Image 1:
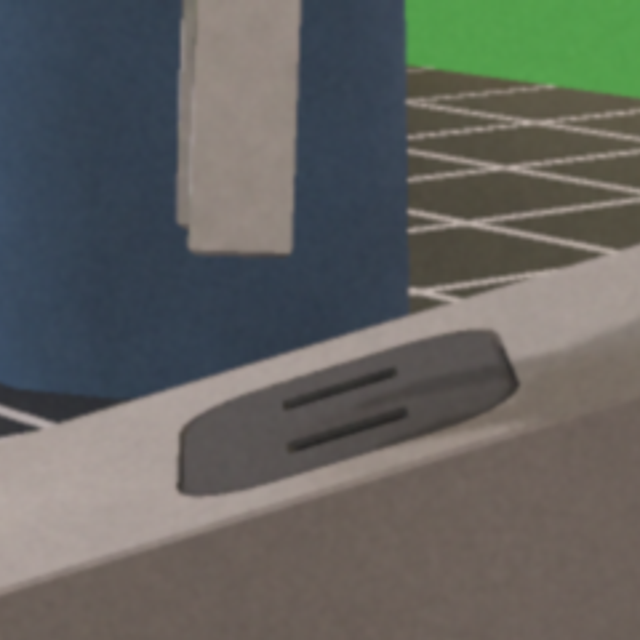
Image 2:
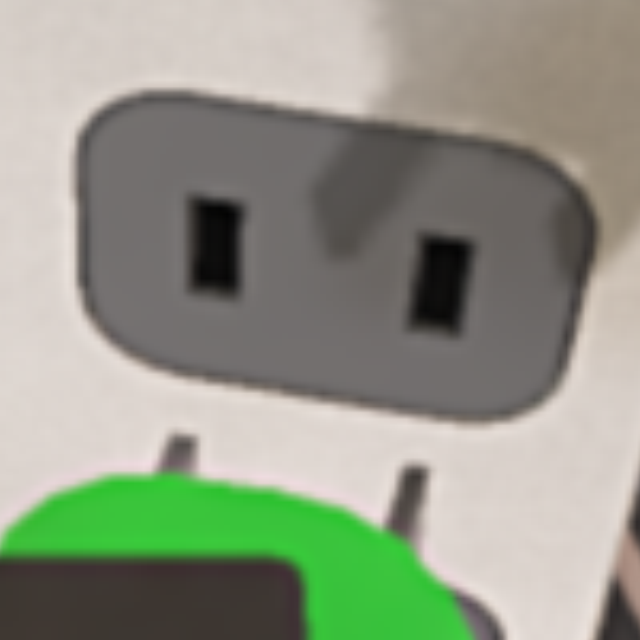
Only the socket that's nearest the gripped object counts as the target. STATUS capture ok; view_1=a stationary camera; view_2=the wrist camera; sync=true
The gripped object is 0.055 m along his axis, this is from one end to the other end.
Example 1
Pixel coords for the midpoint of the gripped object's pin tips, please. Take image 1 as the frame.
[232, 242]
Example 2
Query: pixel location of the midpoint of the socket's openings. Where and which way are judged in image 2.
[326, 268]
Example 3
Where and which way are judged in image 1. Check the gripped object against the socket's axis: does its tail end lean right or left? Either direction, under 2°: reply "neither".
right
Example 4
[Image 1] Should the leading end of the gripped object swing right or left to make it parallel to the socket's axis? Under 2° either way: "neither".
right
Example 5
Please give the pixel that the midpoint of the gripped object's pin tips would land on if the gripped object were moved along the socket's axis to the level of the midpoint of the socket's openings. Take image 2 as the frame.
[340, 314]
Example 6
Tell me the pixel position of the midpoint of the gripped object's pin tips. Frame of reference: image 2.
[298, 495]
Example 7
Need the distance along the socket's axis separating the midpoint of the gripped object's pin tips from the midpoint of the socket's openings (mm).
12.8
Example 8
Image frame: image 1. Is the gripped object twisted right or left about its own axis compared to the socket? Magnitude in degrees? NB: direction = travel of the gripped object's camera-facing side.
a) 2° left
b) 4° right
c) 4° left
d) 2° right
b
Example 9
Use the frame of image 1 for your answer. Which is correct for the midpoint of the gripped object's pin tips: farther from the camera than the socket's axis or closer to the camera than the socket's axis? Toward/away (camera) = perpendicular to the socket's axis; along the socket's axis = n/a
closer
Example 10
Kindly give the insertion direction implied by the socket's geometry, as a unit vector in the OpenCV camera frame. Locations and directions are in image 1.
[0.28, 0.90, 0.34]
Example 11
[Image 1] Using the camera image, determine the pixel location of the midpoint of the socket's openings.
[343, 408]
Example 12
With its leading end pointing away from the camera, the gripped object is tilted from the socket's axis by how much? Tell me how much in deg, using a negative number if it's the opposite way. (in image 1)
-1
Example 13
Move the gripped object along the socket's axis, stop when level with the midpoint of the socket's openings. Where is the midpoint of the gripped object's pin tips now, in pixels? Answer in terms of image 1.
[292, 427]
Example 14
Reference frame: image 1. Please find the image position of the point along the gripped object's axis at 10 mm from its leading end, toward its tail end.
[236, 84]
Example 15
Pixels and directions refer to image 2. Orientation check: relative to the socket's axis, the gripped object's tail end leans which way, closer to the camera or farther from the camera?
closer
